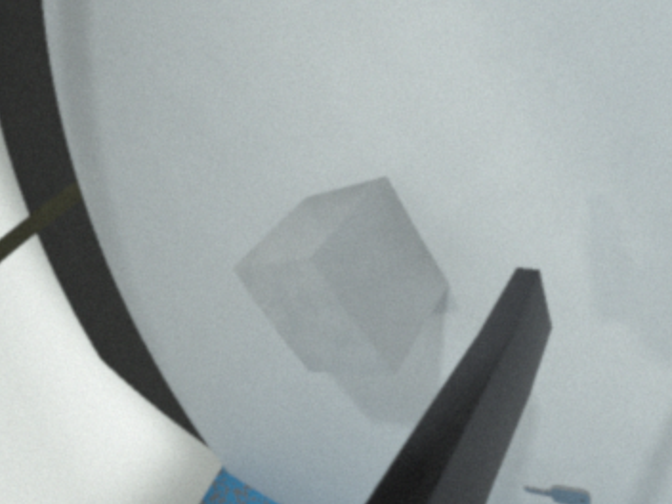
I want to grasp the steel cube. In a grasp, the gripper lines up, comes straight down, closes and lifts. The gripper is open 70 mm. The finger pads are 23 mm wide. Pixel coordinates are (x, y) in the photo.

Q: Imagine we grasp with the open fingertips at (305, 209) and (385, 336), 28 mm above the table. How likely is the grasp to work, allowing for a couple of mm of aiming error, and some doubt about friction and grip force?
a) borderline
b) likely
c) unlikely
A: b
